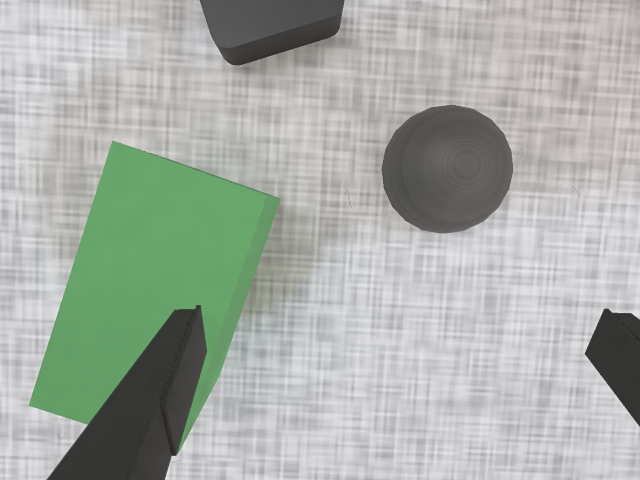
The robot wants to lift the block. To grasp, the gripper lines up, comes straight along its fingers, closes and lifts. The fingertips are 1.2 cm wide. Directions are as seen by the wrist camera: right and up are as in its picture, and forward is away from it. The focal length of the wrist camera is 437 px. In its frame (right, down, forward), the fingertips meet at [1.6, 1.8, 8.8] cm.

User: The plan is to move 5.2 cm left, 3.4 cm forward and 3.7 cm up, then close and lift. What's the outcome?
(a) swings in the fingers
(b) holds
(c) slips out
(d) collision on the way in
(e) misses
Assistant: b

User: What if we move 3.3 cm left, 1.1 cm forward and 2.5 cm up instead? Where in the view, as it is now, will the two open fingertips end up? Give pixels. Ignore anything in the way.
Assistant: [70, 208] and [418, 213]

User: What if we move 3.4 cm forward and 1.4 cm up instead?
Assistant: [236, 252] and [518, 255]

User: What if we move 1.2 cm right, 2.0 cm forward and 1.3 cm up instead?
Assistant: [273, 258] and [588, 261]

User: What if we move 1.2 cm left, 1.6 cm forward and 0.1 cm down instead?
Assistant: [170, 318] and [499, 321]
